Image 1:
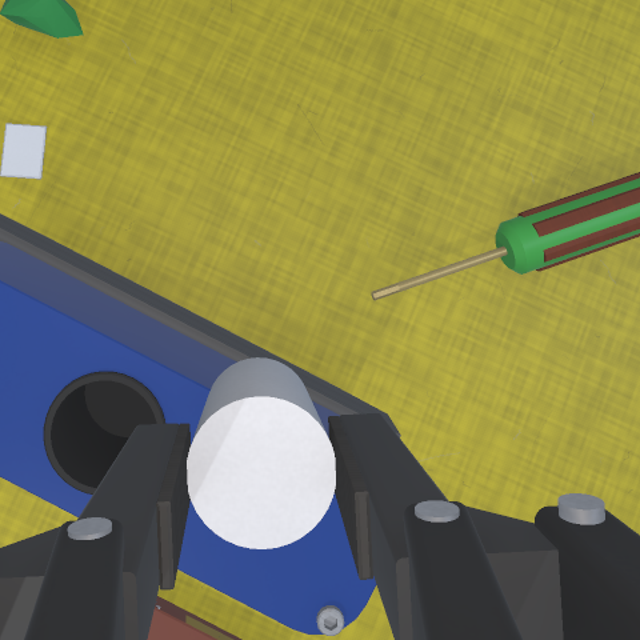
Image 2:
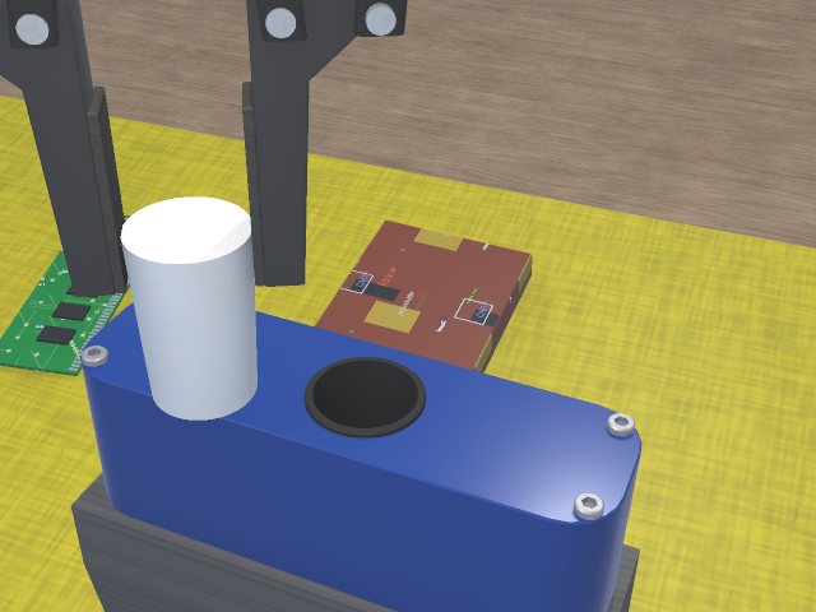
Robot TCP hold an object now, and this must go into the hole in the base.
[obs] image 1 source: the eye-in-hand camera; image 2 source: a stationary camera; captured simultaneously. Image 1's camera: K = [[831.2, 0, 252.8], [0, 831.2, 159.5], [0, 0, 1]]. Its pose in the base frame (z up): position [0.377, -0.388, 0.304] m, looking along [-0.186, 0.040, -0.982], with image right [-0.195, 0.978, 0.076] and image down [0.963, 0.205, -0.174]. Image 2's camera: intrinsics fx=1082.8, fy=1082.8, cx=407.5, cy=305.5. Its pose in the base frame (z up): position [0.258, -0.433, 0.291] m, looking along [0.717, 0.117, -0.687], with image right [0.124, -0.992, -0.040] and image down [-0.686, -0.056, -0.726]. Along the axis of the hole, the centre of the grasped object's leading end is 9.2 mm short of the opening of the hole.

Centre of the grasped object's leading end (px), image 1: [258, 410]
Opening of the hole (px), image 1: [104, 434]
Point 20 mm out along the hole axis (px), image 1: [85, 467]
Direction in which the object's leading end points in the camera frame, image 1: [-0.01, 0.03, 1.00]
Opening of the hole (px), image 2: [365, 392]
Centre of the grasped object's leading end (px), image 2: [205, 386]
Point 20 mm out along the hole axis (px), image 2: [365, 314]
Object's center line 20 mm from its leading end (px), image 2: [195, 301]
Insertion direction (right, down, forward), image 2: [-0.02, 0.82, 0.58]
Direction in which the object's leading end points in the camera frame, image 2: [-0.02, 0.82, 0.57]
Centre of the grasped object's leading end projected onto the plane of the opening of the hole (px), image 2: [209, 421]
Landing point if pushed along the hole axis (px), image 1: [257, 398]

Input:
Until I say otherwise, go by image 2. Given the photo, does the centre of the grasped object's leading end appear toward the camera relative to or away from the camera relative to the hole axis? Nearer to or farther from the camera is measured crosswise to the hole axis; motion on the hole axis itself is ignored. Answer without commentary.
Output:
Toward

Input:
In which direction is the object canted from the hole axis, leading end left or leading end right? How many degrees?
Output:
0°

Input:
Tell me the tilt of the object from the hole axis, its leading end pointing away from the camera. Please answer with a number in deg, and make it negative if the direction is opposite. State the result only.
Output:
0

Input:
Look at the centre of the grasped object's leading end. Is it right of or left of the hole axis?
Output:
Left

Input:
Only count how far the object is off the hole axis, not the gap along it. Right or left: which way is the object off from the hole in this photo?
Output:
It's off to the left.

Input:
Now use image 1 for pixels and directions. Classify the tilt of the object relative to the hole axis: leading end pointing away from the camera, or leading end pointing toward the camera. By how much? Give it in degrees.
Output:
0°
